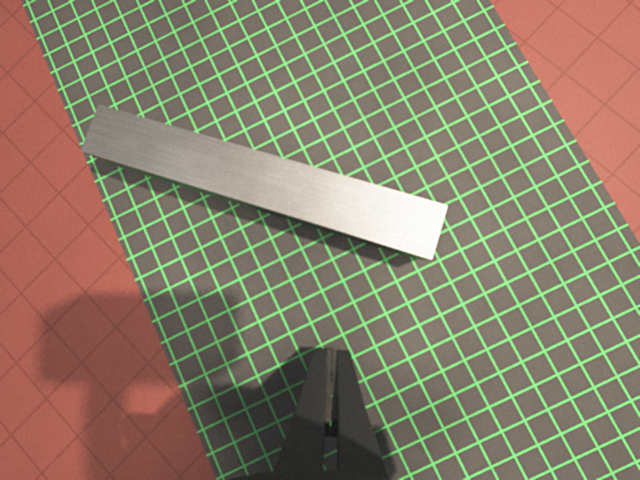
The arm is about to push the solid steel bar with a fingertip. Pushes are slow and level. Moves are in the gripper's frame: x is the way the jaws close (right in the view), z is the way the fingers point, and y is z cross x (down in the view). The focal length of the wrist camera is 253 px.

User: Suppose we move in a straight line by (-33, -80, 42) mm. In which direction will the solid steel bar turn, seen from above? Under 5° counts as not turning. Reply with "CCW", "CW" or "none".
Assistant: CCW

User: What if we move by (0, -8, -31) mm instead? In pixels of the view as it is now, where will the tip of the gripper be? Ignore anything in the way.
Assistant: (330, 417)

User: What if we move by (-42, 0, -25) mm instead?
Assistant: (210, 410)
